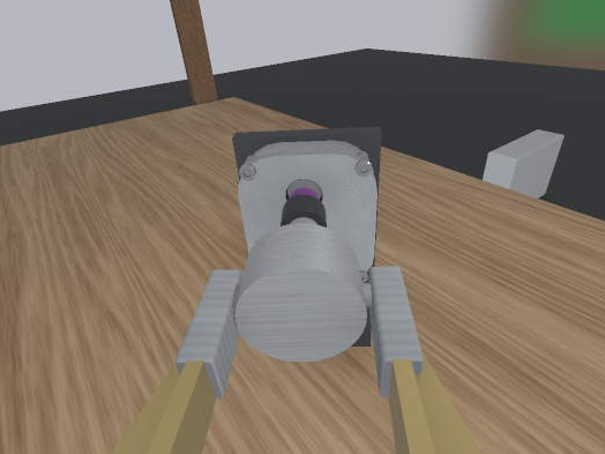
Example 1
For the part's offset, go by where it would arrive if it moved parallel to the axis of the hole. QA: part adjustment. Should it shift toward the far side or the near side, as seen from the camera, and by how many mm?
Near side, 1.6 mm

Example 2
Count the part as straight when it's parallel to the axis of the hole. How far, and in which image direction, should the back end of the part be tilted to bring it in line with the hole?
2° to the left

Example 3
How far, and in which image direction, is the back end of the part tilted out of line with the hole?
2° to the right
